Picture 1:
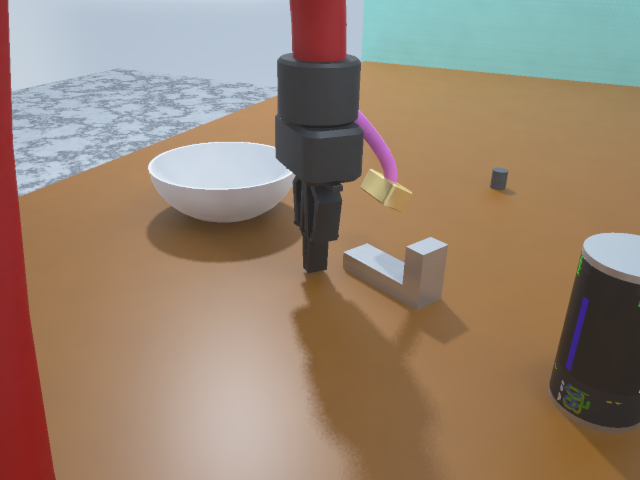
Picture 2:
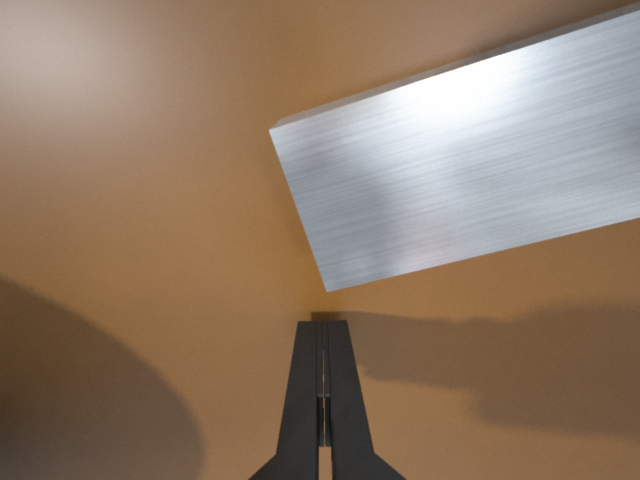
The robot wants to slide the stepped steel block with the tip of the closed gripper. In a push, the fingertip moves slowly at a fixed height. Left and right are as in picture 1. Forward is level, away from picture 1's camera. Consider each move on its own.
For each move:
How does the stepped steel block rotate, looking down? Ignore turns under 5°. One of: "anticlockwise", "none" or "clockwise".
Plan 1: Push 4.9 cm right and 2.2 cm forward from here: clockwise
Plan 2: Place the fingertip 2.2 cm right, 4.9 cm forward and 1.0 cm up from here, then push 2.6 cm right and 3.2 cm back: none
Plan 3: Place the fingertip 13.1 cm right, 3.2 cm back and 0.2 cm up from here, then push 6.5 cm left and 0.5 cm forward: clockwise
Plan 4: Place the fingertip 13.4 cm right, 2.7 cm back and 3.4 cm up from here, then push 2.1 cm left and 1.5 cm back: clockwise
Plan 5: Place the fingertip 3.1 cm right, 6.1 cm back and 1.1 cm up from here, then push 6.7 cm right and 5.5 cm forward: clockwise
